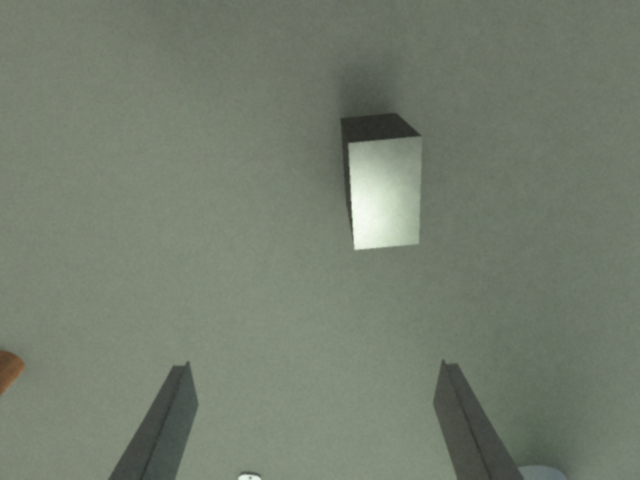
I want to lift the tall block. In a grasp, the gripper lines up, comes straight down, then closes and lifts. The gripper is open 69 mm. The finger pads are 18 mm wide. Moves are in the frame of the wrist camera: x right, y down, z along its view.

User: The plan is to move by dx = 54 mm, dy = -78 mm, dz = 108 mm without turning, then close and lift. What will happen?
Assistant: A finger hits the tall block on the way in.

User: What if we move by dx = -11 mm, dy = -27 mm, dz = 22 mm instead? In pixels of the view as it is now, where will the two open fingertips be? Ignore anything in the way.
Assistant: (185, 280) and (386, 279)

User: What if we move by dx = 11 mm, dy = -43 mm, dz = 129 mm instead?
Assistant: (280, 237) and (390, 236)

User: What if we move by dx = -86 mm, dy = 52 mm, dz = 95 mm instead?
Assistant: (92, 413) and (221, 412)
